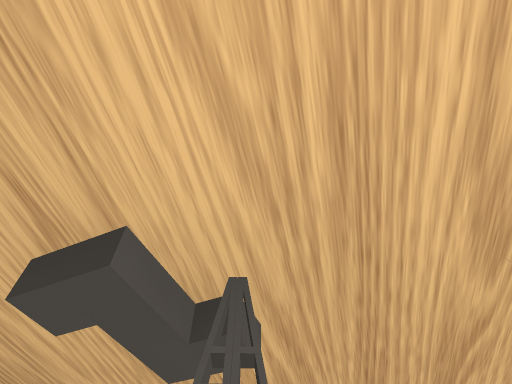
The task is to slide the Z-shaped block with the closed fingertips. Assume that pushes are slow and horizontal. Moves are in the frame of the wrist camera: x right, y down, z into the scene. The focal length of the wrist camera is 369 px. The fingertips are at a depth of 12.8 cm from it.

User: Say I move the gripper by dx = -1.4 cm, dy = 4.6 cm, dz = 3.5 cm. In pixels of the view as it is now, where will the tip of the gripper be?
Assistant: [210, 365]

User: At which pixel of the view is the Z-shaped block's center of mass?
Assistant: [149, 313]

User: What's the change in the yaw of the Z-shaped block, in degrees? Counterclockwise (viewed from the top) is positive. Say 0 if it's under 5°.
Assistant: -41

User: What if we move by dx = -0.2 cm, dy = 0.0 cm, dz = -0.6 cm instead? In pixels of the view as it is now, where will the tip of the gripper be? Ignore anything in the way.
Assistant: [230, 285]

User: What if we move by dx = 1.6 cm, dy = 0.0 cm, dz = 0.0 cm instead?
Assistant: [283, 280]
